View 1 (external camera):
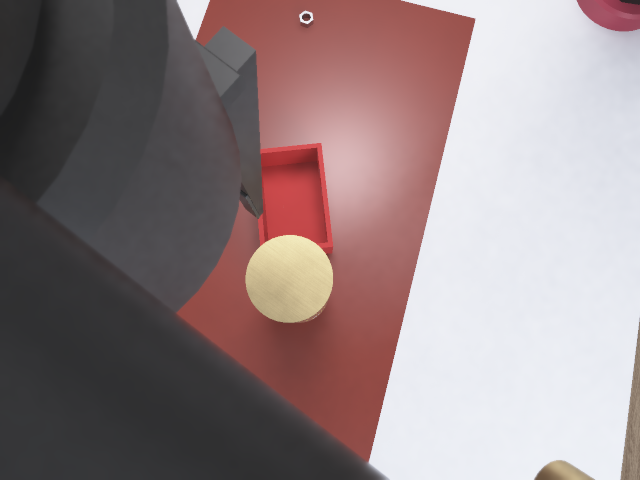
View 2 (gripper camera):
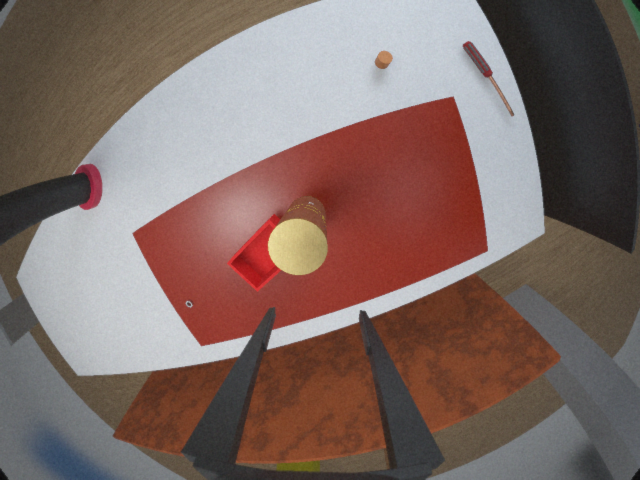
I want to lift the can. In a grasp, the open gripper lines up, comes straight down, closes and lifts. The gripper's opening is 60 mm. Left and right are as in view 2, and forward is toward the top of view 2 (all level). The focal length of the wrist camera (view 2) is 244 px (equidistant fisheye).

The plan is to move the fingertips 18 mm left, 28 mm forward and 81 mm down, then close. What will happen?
It's held firmly, and lifts cleanly.
